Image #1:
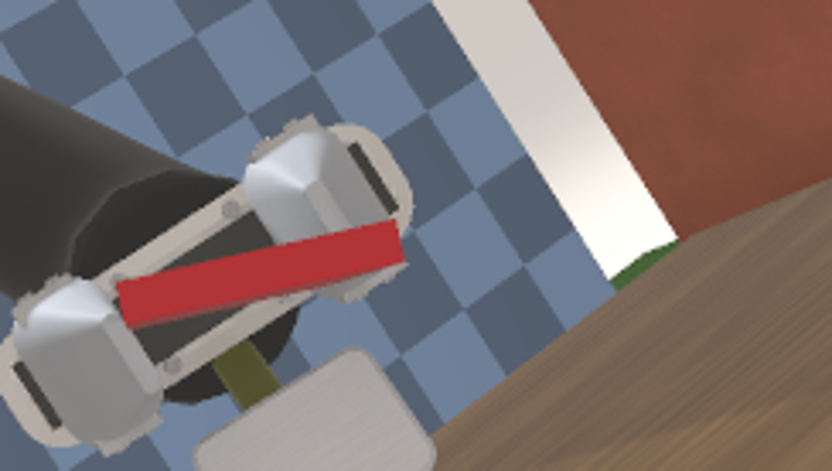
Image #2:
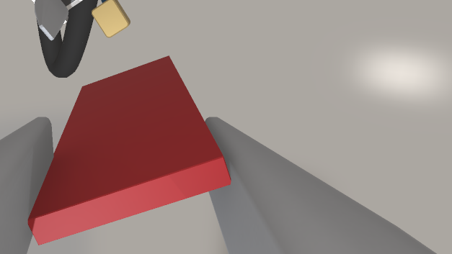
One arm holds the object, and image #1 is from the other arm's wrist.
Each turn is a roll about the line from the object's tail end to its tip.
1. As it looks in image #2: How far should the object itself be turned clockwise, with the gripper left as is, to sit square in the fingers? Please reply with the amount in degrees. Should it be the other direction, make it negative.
20
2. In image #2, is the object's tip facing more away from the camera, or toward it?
Away
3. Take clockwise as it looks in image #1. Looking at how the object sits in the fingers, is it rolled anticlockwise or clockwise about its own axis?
Clockwise
